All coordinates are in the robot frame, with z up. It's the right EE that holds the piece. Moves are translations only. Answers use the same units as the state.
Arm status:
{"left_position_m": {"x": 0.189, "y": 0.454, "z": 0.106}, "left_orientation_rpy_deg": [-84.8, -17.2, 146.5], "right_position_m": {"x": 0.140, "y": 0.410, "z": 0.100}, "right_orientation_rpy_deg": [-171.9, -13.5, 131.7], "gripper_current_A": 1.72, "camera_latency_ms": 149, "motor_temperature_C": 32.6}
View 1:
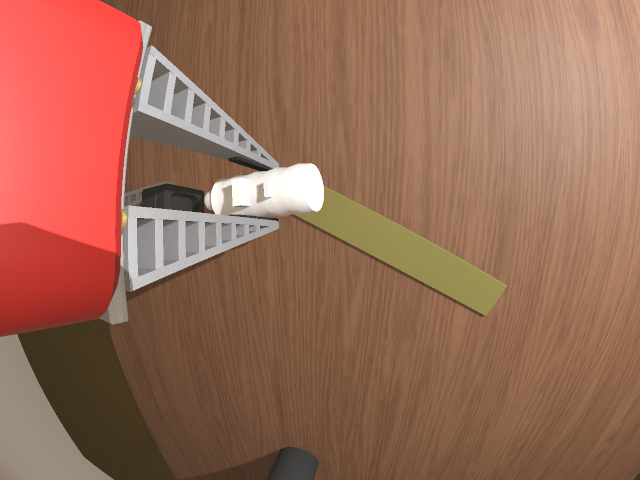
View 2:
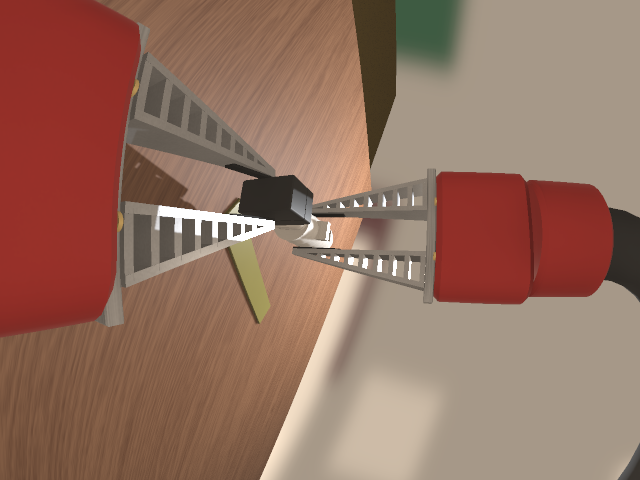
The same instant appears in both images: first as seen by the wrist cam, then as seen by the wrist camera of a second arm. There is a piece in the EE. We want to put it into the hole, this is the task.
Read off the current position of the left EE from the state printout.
{"x": 0.189, "y": 0.454, "z": 0.106}
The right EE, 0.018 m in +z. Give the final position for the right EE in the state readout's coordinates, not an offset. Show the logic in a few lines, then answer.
Now at {"x": 0.140, "y": 0.410, "z": 0.100}
Move by {"x": 0.000, "y": 0.000, "z": 0.018}
x: 0.140 + 0.000 = 0.140
y: 0.410 + 0.000 = 0.410
z: 0.100 + 0.018 = 0.118
Final answer: {"x": 0.140, "y": 0.410, "z": 0.118}
